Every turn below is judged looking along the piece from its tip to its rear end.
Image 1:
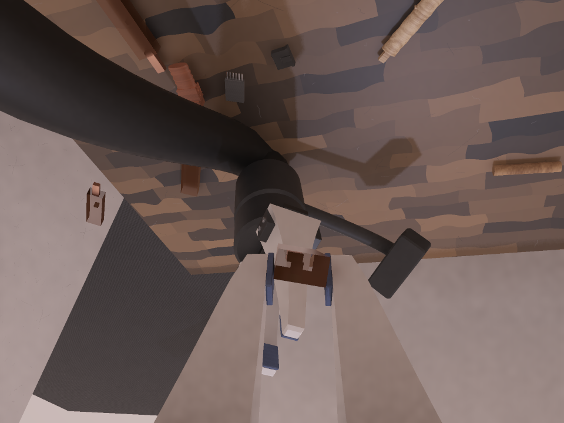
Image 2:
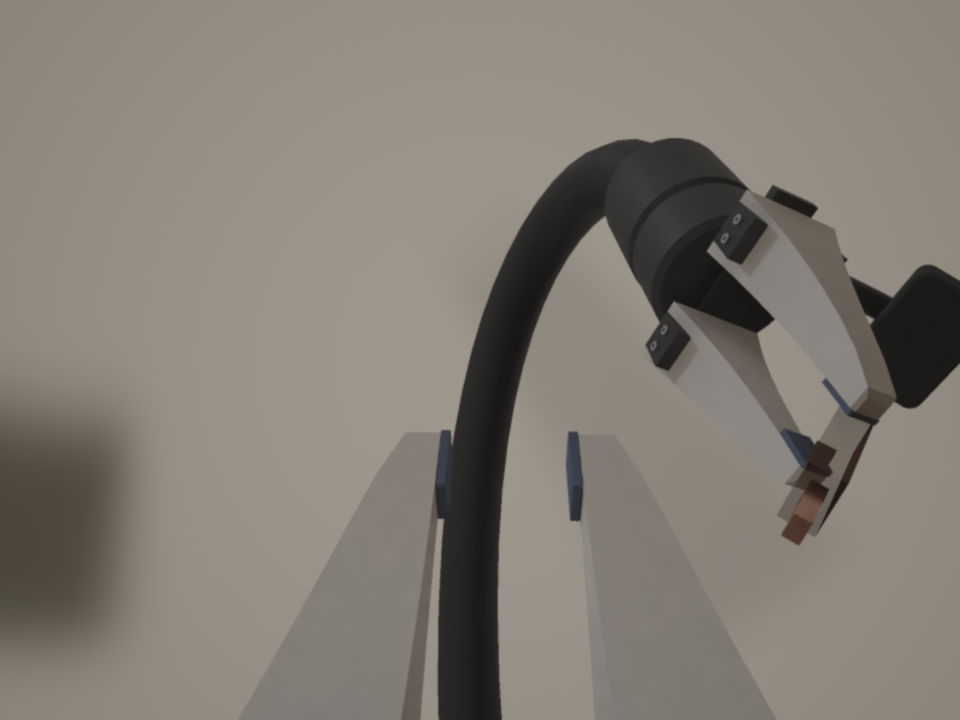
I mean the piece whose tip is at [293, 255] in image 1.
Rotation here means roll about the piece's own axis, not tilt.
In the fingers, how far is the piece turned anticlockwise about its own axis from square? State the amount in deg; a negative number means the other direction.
+9

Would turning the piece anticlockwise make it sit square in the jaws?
No
